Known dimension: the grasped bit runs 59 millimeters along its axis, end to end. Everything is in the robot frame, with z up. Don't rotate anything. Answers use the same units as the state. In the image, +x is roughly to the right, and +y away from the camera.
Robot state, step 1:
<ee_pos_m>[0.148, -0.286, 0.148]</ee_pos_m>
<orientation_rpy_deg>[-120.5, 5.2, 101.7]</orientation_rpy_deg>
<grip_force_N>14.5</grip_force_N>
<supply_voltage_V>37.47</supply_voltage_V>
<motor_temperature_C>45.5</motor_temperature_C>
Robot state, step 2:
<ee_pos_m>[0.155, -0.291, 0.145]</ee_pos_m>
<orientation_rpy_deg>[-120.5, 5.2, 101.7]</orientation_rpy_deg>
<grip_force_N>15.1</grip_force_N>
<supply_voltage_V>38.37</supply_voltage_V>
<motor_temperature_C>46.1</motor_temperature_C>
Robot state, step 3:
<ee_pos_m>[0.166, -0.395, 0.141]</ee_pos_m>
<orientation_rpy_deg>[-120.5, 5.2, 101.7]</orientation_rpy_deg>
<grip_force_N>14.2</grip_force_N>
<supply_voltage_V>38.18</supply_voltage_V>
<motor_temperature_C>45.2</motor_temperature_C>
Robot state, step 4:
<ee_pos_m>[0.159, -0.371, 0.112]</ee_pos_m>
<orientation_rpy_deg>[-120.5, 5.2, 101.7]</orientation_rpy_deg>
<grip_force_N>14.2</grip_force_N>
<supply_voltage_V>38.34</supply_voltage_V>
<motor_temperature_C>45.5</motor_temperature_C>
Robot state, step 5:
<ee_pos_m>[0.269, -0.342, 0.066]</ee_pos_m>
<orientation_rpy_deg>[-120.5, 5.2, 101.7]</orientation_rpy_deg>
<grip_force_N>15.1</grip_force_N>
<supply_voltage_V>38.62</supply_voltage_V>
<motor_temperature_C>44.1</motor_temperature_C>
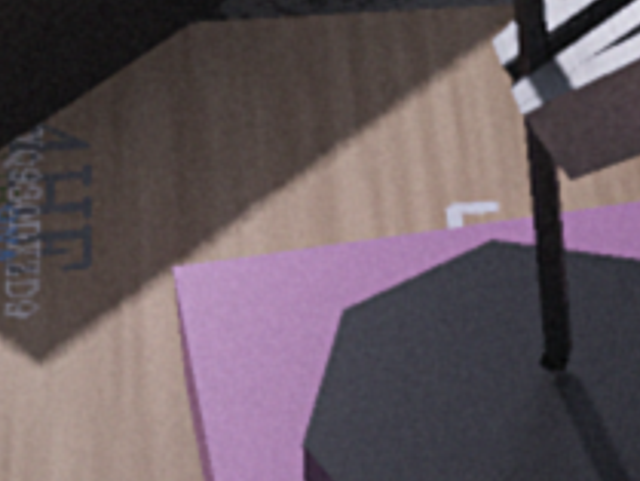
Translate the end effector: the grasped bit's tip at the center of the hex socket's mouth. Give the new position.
[0.269, -0.342, 0.064]
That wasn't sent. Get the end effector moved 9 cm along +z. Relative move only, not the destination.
[0.000, 0.000, 0.090]
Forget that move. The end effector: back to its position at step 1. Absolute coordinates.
[0.148, -0.286, 0.148]
